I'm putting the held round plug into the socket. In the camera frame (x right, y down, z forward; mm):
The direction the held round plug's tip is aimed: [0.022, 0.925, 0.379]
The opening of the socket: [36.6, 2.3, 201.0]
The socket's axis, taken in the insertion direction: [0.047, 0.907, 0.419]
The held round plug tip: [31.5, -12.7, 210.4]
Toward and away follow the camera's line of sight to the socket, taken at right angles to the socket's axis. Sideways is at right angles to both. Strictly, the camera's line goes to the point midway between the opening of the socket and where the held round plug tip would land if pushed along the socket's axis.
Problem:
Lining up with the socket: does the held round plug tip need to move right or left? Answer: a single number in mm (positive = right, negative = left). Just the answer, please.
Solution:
7.0
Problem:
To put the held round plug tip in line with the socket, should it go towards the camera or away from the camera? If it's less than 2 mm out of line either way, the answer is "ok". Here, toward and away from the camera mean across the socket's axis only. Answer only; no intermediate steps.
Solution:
Towards
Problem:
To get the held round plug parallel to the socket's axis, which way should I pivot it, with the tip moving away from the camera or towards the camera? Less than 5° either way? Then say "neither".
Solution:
neither
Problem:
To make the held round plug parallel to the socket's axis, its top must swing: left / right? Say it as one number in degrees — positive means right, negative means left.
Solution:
-1.0
